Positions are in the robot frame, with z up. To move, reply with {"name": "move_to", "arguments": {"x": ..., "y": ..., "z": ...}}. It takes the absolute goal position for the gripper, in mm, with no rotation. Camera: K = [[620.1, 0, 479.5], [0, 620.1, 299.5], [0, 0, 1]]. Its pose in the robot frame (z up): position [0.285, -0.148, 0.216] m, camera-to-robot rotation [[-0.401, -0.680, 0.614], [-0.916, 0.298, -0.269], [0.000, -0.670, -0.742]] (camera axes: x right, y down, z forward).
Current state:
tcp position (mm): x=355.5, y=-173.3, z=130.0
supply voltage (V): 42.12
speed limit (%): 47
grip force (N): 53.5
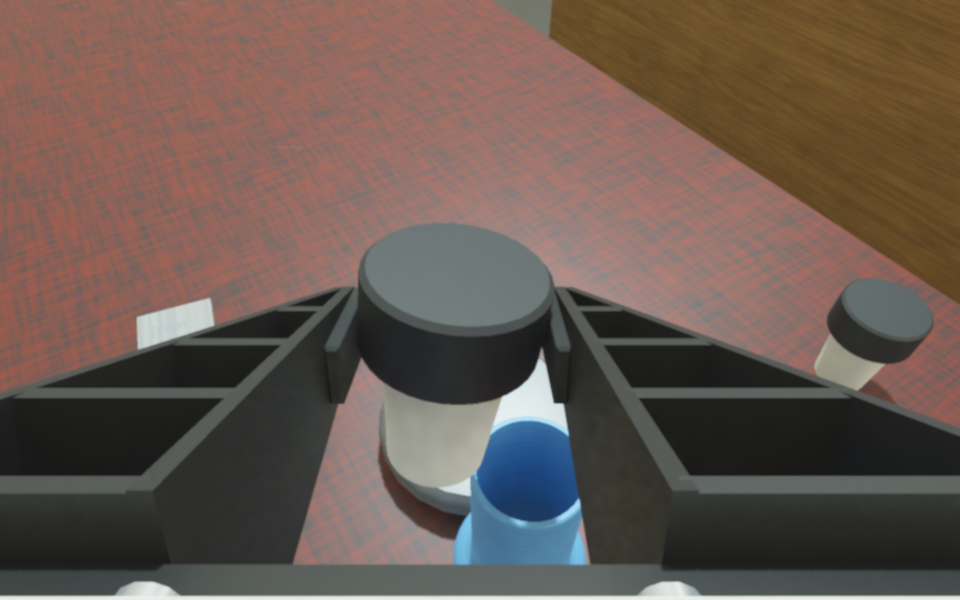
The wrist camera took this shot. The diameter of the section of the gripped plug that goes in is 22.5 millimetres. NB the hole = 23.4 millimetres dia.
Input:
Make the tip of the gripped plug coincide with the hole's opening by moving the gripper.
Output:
{"name": "move_to", "arguments": {"x": 348.2, "y": -191.6, "z": 119.8}}
